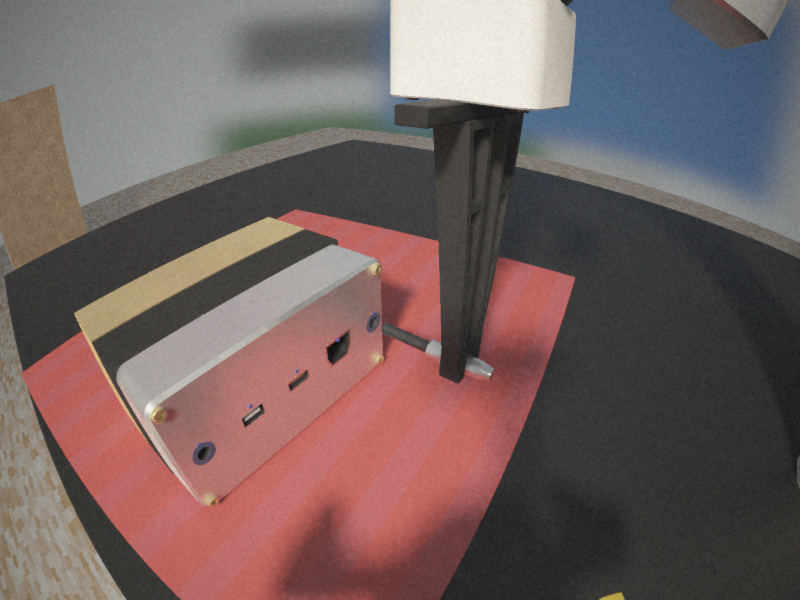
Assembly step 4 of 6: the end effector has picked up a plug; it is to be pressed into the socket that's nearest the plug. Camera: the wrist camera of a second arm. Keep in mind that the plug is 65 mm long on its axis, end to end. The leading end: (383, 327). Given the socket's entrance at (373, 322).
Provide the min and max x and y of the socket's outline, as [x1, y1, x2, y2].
[369, 316, 377, 328]

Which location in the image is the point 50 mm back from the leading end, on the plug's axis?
(464, 363)

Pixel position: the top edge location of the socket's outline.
(376, 317)

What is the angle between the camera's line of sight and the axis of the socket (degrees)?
59 deg

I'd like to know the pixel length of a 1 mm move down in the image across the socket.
1.8

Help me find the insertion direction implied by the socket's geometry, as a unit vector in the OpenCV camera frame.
[-0.81, -0.32, 0.48]

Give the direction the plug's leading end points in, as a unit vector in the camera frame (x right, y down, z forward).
[-0.81, -0.32, 0.48]

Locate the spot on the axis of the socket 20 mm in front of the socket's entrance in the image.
(403, 335)

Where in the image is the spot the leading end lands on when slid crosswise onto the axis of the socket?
(383, 327)

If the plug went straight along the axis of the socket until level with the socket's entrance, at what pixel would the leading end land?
(373, 322)
